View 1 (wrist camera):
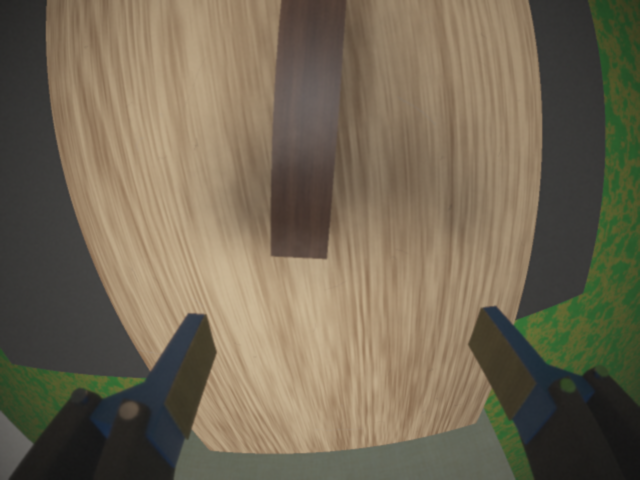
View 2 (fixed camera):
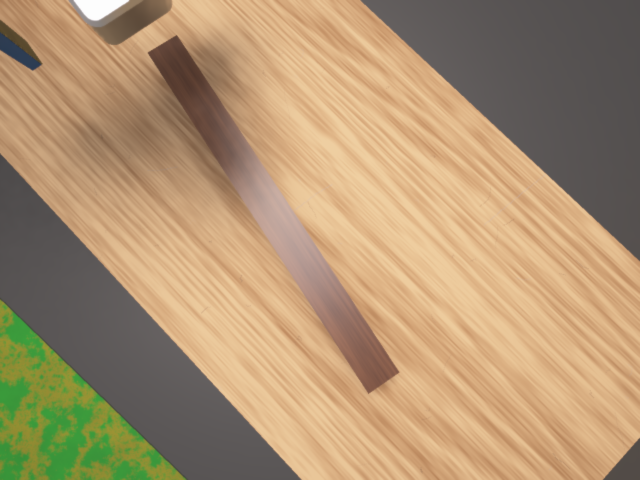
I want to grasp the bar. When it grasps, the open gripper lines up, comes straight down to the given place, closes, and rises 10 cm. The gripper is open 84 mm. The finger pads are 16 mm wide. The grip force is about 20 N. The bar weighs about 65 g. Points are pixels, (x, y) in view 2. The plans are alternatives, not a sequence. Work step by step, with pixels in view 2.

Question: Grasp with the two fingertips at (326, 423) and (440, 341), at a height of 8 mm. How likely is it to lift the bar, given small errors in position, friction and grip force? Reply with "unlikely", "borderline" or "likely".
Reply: Way in: clear.
The fingers overlap it by 12 mm from their tips.
Width at the pads: 21 mm
Once gripped, the pads press on it head-on.
Weight: about 65 g
Center of mass: (270, 208), 122 mm horizontally from the middle of where it's gripped
The pads can hold that.
Answer: likely

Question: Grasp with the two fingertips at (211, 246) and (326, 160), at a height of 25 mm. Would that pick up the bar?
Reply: Way in: clear.
Between the pads: nothing. They close 5 mm short of it.
Answer: No

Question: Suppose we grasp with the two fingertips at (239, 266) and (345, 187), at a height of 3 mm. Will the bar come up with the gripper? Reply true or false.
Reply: Way in: clear.
The fingers overlap it by 17 mm from their tips.
Width at the pads: 21 mm
Once gripped, the pads press on it head-on.
Weight: about 65 g
Center of mass: (270, 208), 17 mm horizontally from the middle of where it's gripped
The pads can hold that.
Answer: true
